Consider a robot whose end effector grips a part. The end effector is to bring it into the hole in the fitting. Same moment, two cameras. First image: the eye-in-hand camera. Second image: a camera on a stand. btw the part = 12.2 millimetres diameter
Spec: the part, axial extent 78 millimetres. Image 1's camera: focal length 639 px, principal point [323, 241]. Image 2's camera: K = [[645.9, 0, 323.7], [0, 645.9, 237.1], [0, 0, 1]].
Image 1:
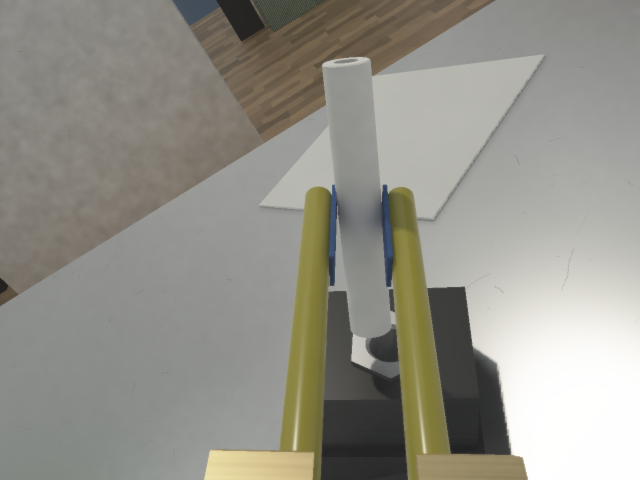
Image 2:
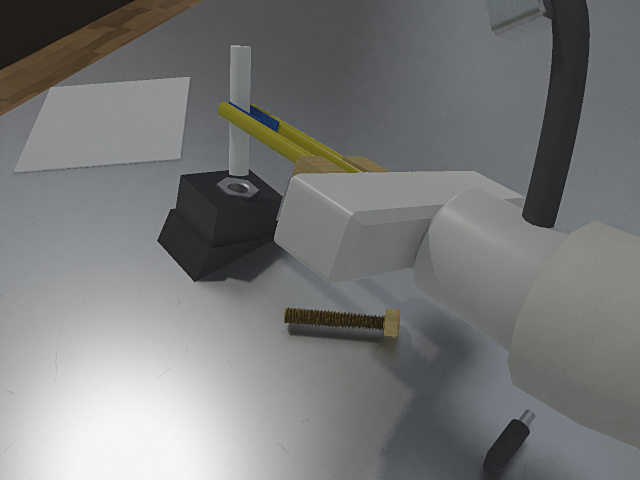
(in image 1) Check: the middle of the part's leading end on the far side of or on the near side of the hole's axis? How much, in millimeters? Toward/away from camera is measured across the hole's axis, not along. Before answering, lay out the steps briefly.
Image 1: leading end at [370, 326], hole at [390, 342]
Image 2: leading end at [238, 173], hole at [238, 186]
Let g be the gap along the axis, d the offset away from image 1's camera, and s the offset to the right in image 1
s ≈ -5.5 mm
In image 1 it looks 5.1 mm out along the axis: 0.66 g + 0.75 d + 0.02 s = 5.1
In image 2 it looks 8.2 mm out along the axis: 0.9 g + 0.32 d + 0.3 s = 8.2
Solving: g = 12.3 mm, d = -3.9 mm
Answer: Near side, 3.9 mm
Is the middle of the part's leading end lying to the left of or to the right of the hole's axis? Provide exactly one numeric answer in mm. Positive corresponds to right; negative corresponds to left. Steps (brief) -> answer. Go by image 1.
Leading end at [370, 326], hole at [390, 342]
Gap along the axis ≈ 12.3 mm
Pushed straight in, it lands at [374, 353]
Its miss has a component of 17.5 px left
Scale that way ≈ 3.2 px/mm
Offset = 17.5 / 3.2 = 5.5 mm
Answer: -5.5
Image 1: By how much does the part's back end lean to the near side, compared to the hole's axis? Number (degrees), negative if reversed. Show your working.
If it were straight, the part would be seen about 43° from end-on
It's seen about 59° from end-on
Its back end leans 59 - 43 = 16° to the far side, so its leading end points to the near side
Answer: -16
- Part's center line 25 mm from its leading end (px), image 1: [363, 251]
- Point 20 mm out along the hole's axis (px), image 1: [386, 297]
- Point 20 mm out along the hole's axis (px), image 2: [243, 159]
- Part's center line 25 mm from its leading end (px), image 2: [239, 134]
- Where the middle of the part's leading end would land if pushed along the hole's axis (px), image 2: [235, 190]
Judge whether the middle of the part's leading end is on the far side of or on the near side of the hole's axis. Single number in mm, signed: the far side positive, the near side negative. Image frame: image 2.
-6.6
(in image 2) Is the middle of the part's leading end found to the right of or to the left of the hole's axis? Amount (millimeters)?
Left, 1.3 mm
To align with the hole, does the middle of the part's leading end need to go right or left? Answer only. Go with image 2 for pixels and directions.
Right
